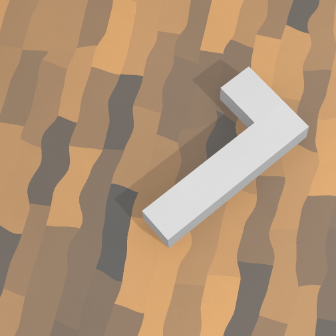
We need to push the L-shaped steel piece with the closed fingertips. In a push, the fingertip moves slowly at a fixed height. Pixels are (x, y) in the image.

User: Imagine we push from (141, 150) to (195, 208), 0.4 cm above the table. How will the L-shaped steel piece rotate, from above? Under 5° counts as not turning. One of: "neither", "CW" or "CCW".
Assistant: CCW
